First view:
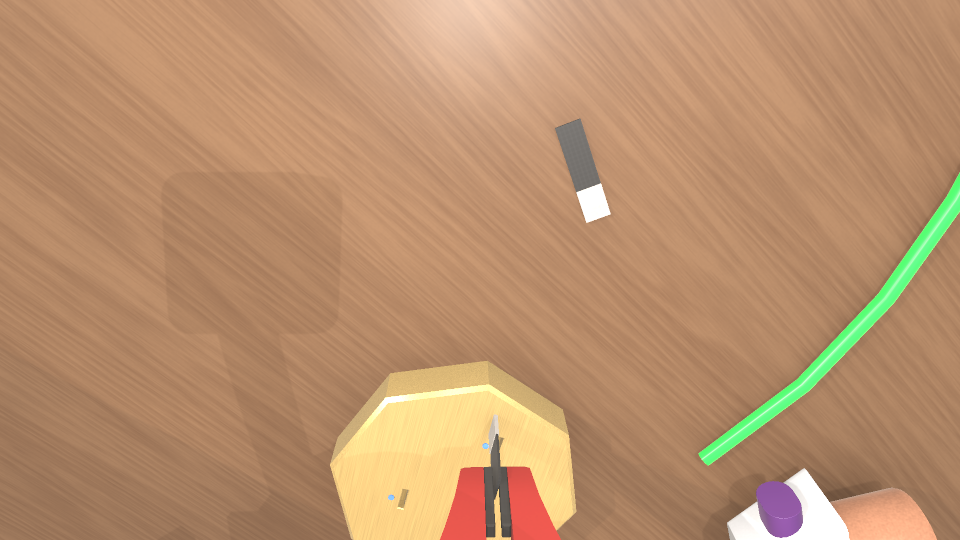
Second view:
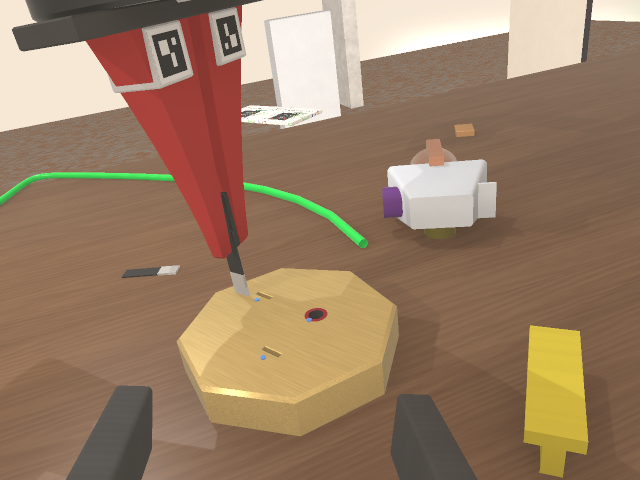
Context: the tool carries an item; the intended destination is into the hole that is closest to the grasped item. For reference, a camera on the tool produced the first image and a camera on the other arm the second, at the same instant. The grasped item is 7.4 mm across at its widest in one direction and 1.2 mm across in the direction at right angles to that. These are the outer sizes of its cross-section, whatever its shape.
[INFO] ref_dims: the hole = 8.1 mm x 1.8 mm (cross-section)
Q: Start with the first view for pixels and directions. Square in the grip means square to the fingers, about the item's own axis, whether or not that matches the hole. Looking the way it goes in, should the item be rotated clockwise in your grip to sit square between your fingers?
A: No
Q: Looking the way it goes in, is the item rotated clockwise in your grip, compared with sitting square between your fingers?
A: Yes
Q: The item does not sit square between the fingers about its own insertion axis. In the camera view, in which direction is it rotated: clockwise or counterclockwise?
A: Clockwise
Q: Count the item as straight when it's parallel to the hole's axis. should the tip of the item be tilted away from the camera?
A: no
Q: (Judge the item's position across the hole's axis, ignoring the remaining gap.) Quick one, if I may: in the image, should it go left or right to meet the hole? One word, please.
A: right
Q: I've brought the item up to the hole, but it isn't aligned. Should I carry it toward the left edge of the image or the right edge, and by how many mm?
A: The right edge, 1 mm
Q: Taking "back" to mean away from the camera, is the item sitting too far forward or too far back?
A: too far forward
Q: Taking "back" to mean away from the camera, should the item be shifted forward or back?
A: back
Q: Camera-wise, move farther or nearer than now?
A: Farther
